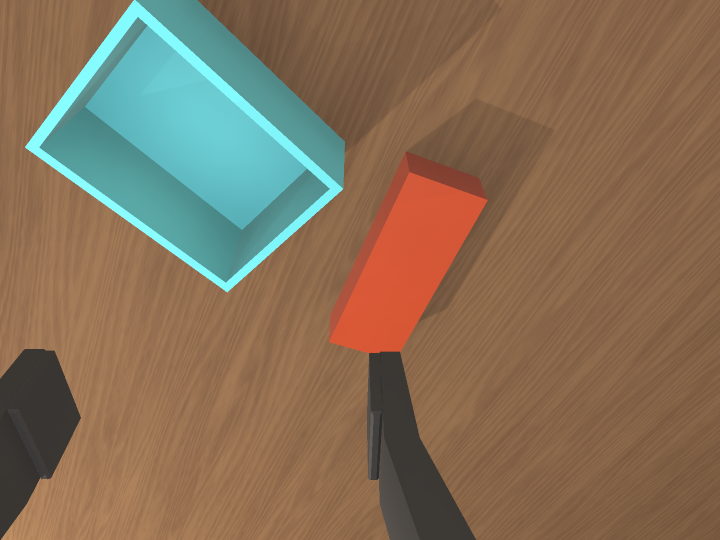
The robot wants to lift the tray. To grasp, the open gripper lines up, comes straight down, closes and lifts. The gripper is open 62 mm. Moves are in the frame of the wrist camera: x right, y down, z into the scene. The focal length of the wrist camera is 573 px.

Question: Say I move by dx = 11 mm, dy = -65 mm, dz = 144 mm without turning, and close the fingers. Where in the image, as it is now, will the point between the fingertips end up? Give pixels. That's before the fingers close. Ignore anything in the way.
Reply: (320, 182)

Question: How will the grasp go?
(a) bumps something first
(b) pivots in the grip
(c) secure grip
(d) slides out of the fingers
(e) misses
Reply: c

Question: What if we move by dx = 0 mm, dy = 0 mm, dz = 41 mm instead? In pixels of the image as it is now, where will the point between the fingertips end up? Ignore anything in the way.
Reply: (255, 355)

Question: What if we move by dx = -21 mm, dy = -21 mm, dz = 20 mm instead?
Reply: (154, 282)

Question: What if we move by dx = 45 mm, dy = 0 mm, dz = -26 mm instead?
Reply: (455, 417)

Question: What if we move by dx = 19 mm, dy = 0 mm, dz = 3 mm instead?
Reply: (312, 383)
